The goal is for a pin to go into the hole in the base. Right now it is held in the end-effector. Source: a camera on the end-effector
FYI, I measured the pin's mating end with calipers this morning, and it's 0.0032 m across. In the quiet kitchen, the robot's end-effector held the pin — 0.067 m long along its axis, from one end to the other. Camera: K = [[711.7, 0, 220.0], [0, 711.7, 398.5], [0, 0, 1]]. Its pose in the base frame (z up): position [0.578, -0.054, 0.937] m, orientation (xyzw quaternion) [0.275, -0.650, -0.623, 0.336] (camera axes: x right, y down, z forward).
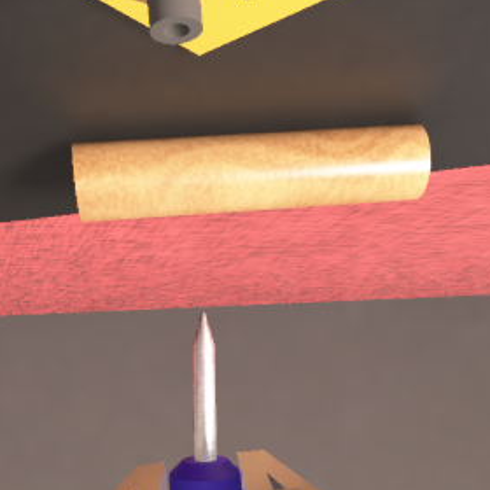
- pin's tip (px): [203, 311]
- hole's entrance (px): [176, 30]
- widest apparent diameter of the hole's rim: 27 px
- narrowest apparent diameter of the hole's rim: 14 px
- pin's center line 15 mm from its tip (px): [204, 417]
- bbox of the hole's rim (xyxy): [162, 23, 190, 37]
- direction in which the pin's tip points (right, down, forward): [-0.01, -0.99, -0.12]
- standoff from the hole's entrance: 38 mm
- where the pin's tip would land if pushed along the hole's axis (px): [177, 41]
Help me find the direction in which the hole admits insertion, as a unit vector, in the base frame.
[0.00, 0.00, -1.00]
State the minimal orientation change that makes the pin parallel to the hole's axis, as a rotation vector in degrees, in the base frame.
[8, 2, 0]
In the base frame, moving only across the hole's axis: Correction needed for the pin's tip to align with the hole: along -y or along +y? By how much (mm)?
2 mm -y
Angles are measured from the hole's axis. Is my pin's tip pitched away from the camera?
No.
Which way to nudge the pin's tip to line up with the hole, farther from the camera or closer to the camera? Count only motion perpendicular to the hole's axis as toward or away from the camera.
closer
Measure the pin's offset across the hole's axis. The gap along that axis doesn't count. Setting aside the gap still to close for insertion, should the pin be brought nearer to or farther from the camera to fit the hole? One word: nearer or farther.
nearer
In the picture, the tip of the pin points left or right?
right
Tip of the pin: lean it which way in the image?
Left
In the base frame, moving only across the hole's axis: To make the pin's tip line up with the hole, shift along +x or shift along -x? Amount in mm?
2 mm +x
